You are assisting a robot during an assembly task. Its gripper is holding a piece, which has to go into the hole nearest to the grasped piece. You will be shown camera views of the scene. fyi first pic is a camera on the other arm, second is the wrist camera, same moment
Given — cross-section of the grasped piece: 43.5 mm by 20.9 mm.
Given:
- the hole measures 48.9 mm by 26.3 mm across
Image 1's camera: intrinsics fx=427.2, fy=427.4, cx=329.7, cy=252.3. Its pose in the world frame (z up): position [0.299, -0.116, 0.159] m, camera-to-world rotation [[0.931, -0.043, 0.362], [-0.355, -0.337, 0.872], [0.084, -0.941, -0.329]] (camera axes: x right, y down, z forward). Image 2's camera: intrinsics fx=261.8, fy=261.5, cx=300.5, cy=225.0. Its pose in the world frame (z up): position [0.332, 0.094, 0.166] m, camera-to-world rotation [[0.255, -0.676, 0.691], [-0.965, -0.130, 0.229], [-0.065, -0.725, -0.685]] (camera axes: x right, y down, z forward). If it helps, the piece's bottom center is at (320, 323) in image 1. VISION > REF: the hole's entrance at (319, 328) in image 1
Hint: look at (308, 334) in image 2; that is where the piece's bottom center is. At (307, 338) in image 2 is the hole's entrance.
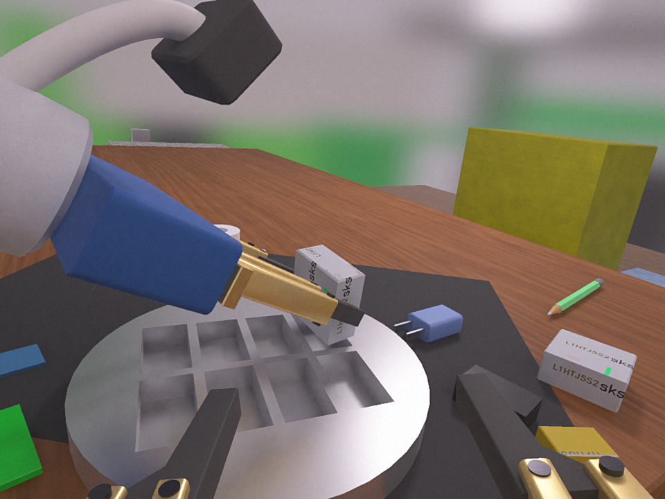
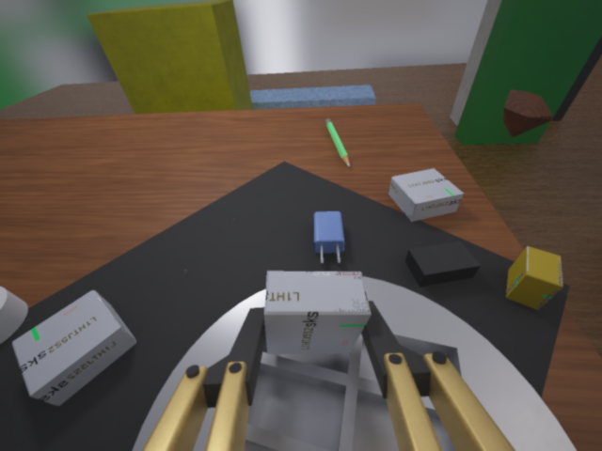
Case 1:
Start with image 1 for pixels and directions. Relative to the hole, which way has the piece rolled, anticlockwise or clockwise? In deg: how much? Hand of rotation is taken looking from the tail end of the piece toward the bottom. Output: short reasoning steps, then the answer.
Across its bottom, its midline runs from (308, 327) to (332, 319)
Matched to the hole, that would run from (306, 324) to (334, 321)
So it's rolled about 17° anticlockwise
Final answer: 17 degrees anticlockwise
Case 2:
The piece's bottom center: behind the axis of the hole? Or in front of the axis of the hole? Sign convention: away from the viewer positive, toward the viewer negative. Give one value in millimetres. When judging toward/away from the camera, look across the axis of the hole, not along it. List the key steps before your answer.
Image 1: bottom at (320, 323), hole at (319, 328)
Image 2: bottom at (308, 334), hole at (307, 338)
Let g be the gap along the axis, d the offset away from image 1's camera, and s the offset to the right in image 1
s ≈ 0.2 mm
In image 1 it looks 3.8 mm out along the axis: 0.87 g + 0.49 d = 3.8
In image 2 it looks 0.5 mm across the axis (right is positive): -0.74 d + 0.67 s = 0.5
Solving: g = 4.6 mm, d = -0.5 mm
Final answer: -0.5
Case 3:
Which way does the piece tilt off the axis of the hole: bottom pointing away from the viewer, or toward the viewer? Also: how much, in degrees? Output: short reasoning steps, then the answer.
Bottom at (320, 323)
30 mm back along its center line: (326, 284)
If it were straight, that would be at (324, 281)
The difference has a component of 2.2 px toward the viewer
At about 0.63 px/mm, that's 2.2 / 0.63 = 3.5 mm
Its tail end leans asin(3.5 / 30) = 7° that way, so its bottom points away from the viewer
Final answer: 7 degrees away
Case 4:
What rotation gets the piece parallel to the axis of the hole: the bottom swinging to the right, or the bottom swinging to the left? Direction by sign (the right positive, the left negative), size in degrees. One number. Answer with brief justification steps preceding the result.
Bottom at (320, 323)
30 mm back along its center line: (326, 284)
If it were straight, that would be at (324, 281)
The difference has a component of 2.3 px to the right
At about 1.58 px/mm, that's 2.3 / 1.58 = 1.5 mm
Its tail end leans asin(1.5 / 30) = 3° that way, so its bottom points to the left
Final answer: 3
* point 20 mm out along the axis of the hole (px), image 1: (322, 301)
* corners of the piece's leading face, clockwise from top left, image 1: (291, 310), (314, 303), (351, 336), (327, 345)
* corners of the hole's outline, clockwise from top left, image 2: (274, 308), (353, 325), (347, 373), (259, 351)
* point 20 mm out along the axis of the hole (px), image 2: (305, 321)
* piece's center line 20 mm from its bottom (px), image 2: (311, 318)
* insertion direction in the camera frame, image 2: [0.06, 0.73, 0.69]
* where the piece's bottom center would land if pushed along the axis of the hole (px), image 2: (308, 338)
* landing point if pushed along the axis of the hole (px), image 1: (320, 329)
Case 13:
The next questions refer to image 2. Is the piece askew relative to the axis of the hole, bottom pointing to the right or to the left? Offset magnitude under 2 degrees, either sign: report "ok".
left
